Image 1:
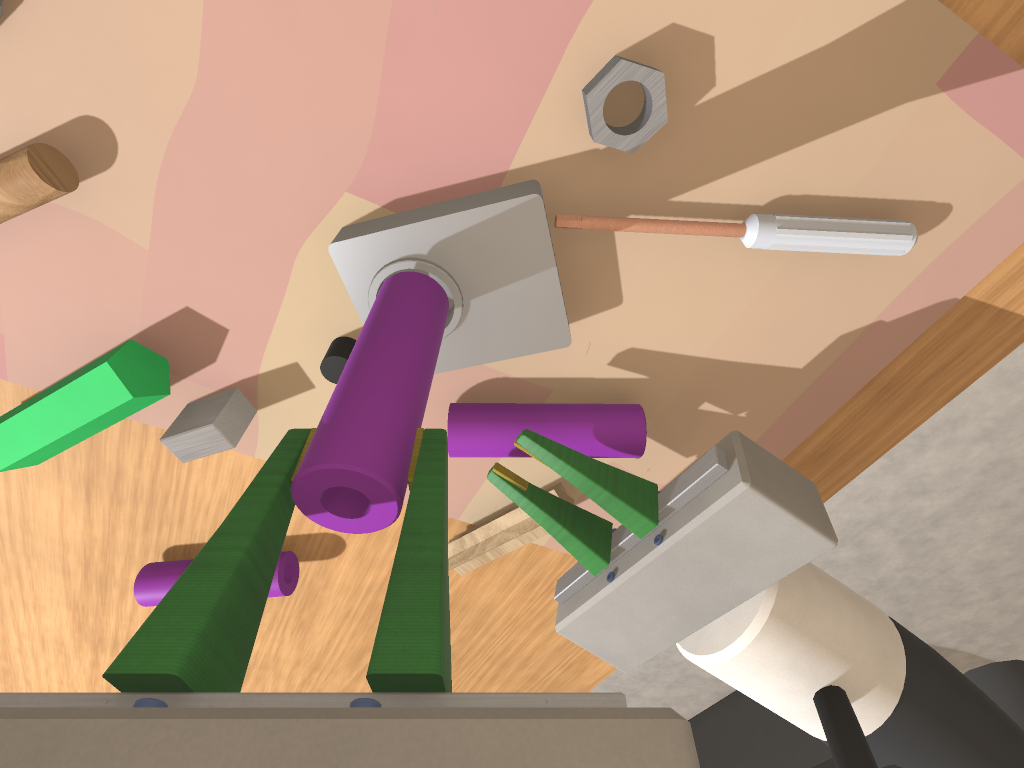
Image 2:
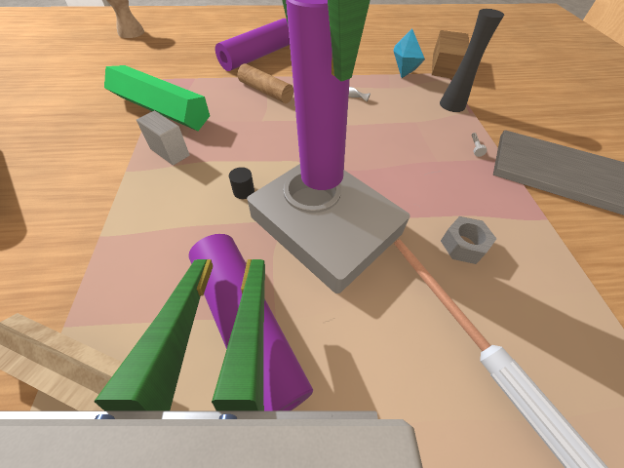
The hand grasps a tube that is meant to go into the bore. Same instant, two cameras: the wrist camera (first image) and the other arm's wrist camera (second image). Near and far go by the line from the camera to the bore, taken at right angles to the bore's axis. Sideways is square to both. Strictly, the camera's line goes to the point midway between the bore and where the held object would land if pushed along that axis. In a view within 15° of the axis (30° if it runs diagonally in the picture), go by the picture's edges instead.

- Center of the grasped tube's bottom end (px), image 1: [414, 303]
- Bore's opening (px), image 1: [415, 305]
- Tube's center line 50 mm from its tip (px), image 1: [385, 386]
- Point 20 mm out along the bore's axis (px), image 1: [407, 330]
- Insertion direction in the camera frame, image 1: [0.00, -0.60, 0.80]
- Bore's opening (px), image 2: [312, 188]
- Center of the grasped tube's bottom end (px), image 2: [322, 175]
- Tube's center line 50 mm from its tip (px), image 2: [321, 101]
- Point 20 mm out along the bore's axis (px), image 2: [313, 164]
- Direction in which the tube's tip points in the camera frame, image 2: [0.04, 0.59, 0.80]
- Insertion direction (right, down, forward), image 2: [-0.02, 0.59, 0.81]
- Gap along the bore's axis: 10.0 mm
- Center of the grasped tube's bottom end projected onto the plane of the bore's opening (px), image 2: [321, 186]
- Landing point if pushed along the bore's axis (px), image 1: [417, 291]
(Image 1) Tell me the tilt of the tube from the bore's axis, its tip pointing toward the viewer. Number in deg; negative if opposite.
+3
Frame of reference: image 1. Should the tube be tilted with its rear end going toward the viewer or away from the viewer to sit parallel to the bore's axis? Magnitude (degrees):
Toward, 3°
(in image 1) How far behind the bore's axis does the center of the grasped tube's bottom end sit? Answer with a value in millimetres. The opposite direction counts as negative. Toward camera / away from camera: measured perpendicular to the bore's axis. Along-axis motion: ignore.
-6.3
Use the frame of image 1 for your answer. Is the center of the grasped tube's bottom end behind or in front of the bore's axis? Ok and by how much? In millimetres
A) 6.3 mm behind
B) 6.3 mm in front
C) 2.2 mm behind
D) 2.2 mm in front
B
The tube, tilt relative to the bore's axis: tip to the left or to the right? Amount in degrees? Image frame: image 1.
Right, 1°
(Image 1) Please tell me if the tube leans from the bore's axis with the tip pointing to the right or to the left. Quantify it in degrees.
Right, 1°
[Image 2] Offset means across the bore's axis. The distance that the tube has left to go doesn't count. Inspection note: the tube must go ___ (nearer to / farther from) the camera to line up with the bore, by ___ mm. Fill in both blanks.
Nearer to, 2.0 mm
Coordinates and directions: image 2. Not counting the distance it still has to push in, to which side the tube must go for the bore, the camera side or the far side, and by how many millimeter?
To the camera side, 2.0 mm.
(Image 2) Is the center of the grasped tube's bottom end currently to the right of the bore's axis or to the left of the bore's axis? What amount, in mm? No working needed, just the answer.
Right, 6.0 mm
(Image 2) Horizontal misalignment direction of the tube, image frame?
right
